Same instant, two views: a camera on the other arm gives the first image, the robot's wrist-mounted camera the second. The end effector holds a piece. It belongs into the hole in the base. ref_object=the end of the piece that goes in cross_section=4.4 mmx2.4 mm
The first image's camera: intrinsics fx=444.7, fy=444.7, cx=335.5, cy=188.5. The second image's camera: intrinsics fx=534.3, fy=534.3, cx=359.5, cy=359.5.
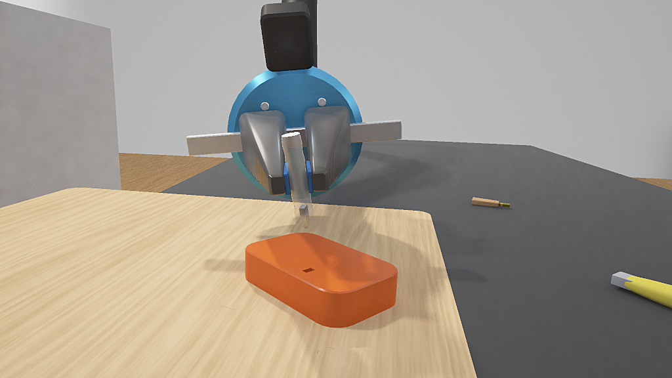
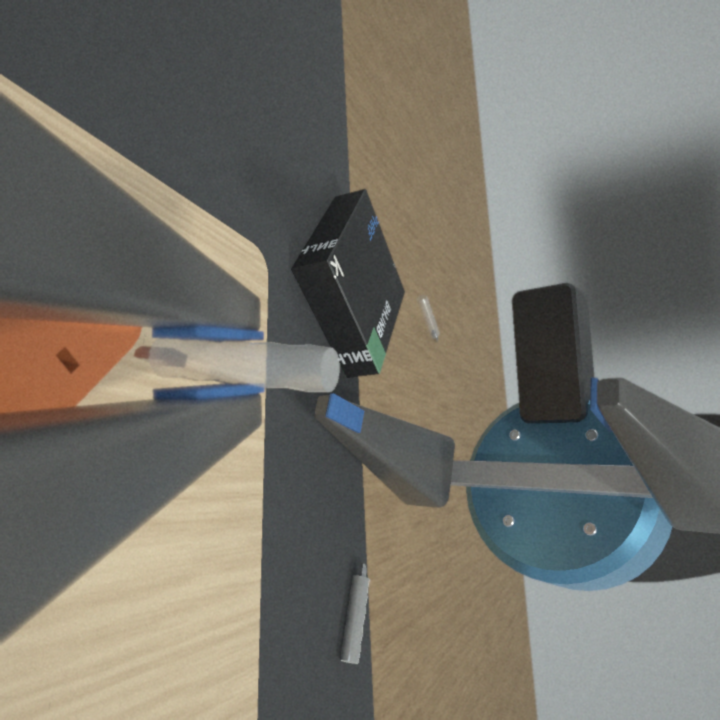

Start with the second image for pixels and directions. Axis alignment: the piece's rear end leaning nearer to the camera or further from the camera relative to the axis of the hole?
further
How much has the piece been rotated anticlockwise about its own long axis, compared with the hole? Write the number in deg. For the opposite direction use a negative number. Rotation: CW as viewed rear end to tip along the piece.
35
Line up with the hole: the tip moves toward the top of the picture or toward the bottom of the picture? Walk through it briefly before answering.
Tip at [138, 354], hole at [67, 360]
Gap along the axis ≈ 19.2 mm
Pushed straight in, it lands at [69, 366]
Its miss has a component of 6.4 px toward the bottom of the picture
Scale that way ≈ 4.94 px/mm
Offset = 6.4 / 4.94 = 1.3 mm
=> up
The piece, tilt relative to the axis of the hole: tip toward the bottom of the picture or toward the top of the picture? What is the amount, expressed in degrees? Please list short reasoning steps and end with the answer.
Tip at [138, 354]
30 mm back along its center line: [279, 365]
If it were straight, that would be at [271, 332]
The difference has a component of 34.6 px toward the bottom of the picture
At about 5.97 px/mm, that's 34.6 / 5.97 = 5.8 mm
Its rear end leans asin(5.8 / 30) = 11° that way, so its tip points toward the top of the picture
=> up, 11°
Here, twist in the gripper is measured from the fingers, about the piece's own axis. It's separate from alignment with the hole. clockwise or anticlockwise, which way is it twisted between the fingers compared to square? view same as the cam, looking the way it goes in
clockwise
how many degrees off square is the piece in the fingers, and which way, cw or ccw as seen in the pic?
17° cw
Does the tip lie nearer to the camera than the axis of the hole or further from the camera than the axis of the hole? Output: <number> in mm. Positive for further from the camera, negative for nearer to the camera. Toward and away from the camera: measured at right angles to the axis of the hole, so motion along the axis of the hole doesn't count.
0.0
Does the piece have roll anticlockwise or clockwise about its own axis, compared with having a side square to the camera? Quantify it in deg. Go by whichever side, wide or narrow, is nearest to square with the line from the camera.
clockwise, 14°
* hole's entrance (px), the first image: [308, 270]
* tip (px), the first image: [306, 227]
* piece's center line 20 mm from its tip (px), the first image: [298, 181]
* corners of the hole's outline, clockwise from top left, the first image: [301, 270], [310, 267], [315, 269], [306, 272]
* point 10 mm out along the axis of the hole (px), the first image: [309, 248]
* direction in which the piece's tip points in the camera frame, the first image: [0.14, 0.94, 0.30]
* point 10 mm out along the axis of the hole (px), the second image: [102, 354]
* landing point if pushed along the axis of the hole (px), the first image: [305, 270]
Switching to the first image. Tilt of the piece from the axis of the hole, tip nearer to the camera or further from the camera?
further
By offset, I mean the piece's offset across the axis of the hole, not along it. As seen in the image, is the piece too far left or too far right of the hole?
Too far left
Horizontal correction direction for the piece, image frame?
right
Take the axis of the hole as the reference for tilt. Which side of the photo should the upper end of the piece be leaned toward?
The right.
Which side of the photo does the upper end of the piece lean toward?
The left.
